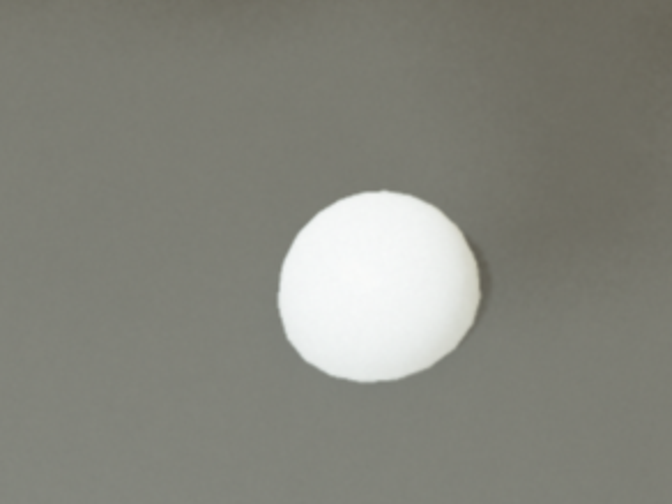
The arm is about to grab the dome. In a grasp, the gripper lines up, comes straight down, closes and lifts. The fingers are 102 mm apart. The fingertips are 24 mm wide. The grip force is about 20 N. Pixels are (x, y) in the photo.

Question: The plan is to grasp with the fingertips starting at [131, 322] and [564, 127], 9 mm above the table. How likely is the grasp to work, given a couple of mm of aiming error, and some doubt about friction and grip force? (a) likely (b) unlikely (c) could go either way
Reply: c
